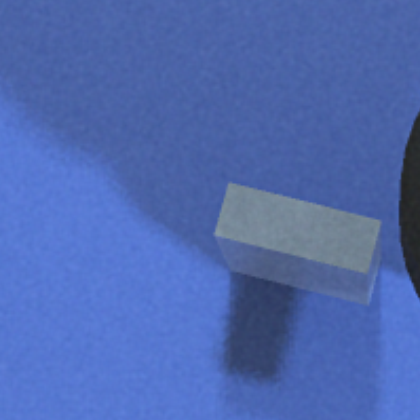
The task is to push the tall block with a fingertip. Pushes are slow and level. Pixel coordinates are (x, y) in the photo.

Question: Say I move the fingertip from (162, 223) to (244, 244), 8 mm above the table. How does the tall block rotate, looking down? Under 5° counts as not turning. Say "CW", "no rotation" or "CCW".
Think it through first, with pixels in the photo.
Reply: In the photo, it goes mostly right.
The center of mass is at (302, 246). Projected to the push's height, it's at (304, 259).
The push's line passes through the center of mass.
Pushing right, through the center of mass, slides it with almost no turn.
Answer: no rotation
